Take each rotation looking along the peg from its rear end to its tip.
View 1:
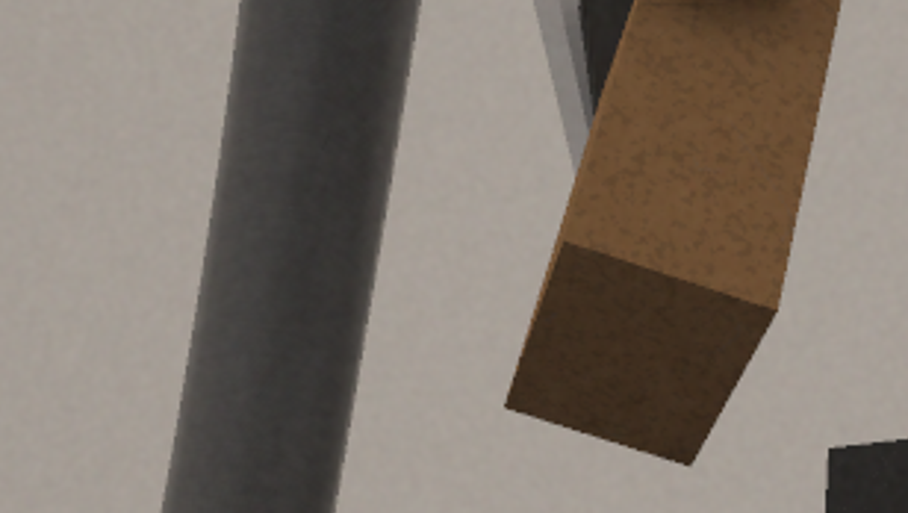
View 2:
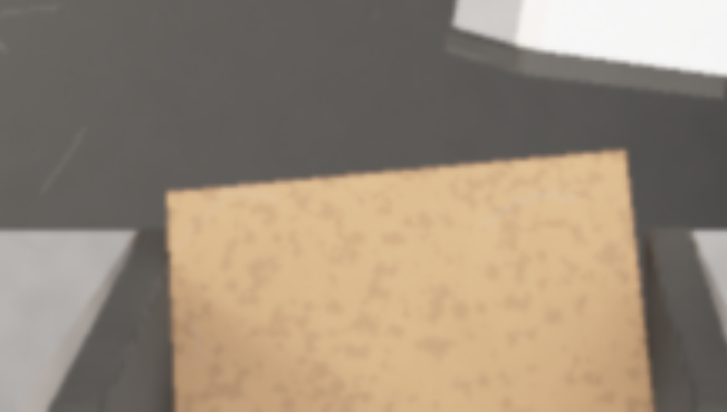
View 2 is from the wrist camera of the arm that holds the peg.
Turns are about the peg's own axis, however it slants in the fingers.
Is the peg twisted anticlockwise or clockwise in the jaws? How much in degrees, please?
5° anticlockwise
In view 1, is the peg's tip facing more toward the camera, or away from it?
Toward
